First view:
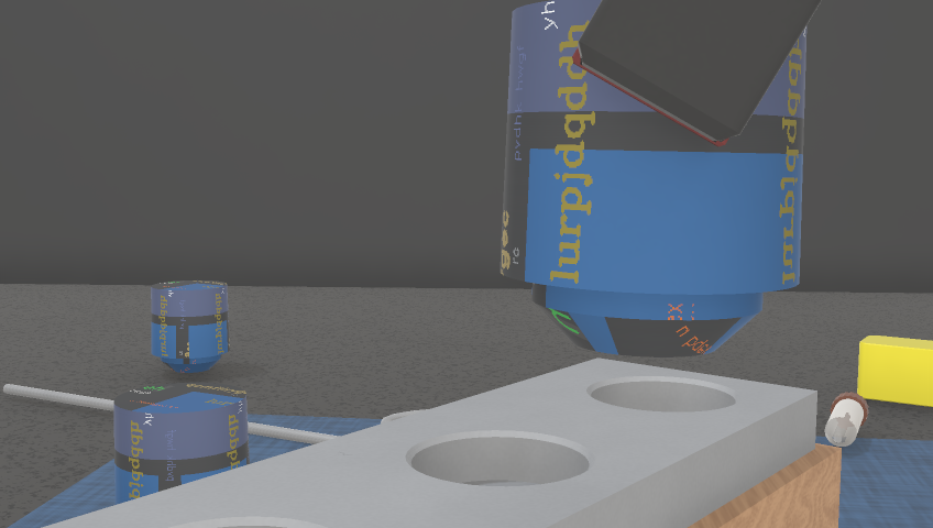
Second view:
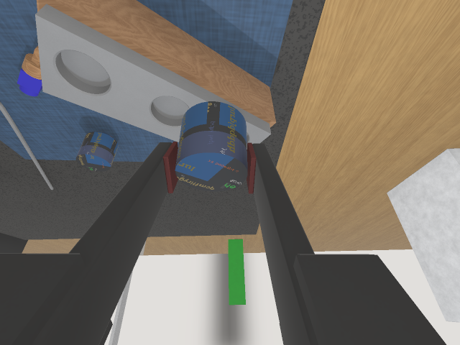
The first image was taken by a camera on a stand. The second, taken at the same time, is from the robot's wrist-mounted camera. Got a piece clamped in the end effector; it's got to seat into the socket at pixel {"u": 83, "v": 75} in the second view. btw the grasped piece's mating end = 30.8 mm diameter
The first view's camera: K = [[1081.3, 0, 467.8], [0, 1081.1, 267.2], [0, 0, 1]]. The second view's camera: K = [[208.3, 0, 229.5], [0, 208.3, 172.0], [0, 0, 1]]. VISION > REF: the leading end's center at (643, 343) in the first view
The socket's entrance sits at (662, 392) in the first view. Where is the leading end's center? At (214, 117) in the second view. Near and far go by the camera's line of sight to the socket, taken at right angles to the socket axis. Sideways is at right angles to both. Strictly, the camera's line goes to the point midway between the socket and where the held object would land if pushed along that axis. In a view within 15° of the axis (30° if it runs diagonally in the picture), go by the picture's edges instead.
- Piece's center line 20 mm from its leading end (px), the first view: (649, 196)
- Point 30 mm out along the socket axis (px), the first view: (666, 256)
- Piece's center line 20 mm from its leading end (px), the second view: (213, 140)
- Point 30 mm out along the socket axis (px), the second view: (65, 106)
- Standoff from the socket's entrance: 27.5 mm
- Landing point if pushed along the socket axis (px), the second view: (215, 90)

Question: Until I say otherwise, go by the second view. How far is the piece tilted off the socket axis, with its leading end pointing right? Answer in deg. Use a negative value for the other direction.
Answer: 1

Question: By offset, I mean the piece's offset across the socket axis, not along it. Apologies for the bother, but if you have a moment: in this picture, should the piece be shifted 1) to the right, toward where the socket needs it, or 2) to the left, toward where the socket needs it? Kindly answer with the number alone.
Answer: 2

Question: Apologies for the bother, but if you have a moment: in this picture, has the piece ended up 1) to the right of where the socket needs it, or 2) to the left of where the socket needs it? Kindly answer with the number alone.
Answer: 1

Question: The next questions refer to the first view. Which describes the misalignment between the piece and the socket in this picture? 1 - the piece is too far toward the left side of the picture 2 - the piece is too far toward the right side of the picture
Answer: 1

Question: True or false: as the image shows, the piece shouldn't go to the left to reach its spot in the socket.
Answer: True
